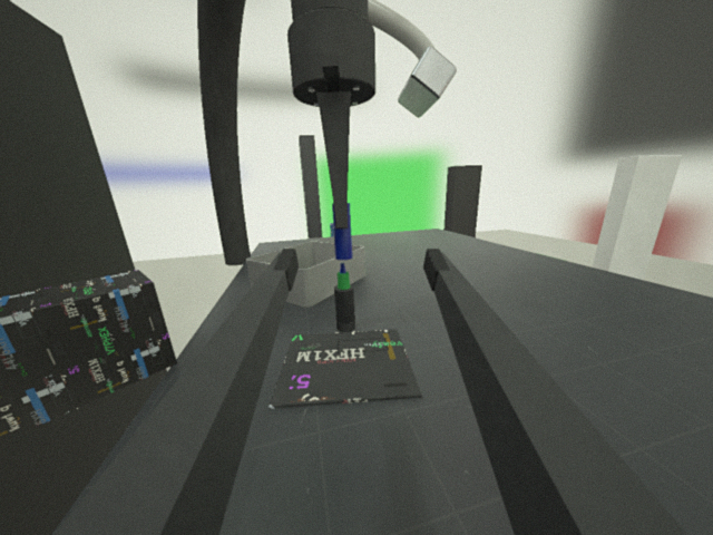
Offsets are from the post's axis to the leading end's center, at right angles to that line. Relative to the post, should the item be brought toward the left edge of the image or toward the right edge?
It should be brought toward the left edge.
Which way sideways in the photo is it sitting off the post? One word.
right
